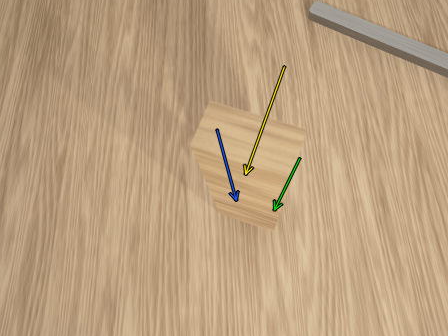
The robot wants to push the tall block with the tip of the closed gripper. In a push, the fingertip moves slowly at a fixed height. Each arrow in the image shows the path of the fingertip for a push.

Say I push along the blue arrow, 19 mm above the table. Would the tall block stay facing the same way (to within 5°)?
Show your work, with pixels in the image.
The push goes from (217, 129) to (236, 200).
In the image, it goes mostly down.
The center of mass is at (250, 183). Projected to the push's height, it's at (250, 202).
The push's line passes left of the center of mass.
Pushing down, left of the center of mass, turns it counterclockwise.
Answer: No.
